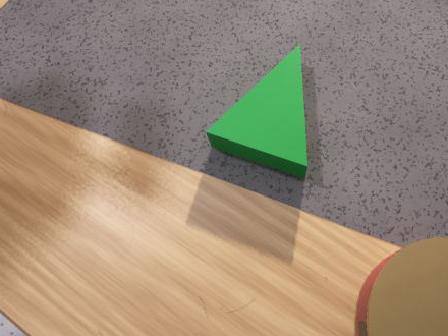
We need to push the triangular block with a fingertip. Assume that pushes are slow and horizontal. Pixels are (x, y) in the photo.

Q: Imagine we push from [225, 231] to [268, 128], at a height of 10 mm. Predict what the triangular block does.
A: It slides along with almost no turn.
